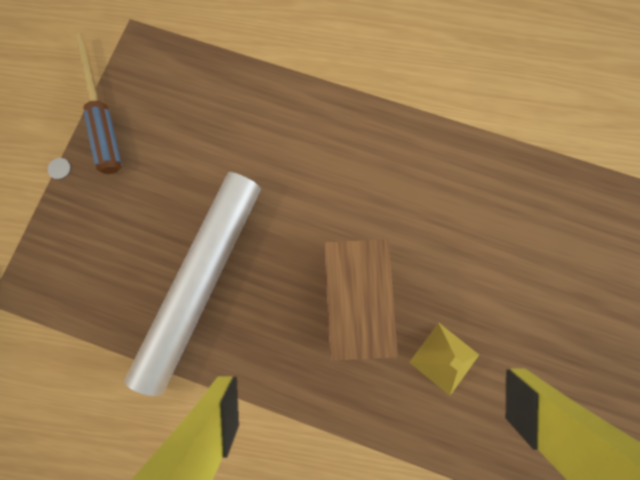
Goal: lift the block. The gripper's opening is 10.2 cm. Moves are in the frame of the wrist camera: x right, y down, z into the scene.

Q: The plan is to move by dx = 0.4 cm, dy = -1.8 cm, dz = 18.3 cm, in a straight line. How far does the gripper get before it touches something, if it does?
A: All the way

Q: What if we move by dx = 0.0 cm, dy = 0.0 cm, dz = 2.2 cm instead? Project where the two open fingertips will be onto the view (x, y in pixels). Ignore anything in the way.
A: [249, 379] and [480, 373]

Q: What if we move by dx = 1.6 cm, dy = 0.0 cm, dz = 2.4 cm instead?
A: [285, 377] and [513, 371]

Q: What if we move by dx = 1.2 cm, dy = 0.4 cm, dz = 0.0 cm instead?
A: [269, 412] and [536, 405]

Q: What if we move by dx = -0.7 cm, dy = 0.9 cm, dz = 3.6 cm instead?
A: [239, 386] and [452, 380]

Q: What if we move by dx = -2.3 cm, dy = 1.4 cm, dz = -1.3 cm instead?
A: [163, 458] and [457, 451]

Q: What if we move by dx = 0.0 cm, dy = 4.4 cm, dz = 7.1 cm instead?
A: [265, 425] and [444, 420]
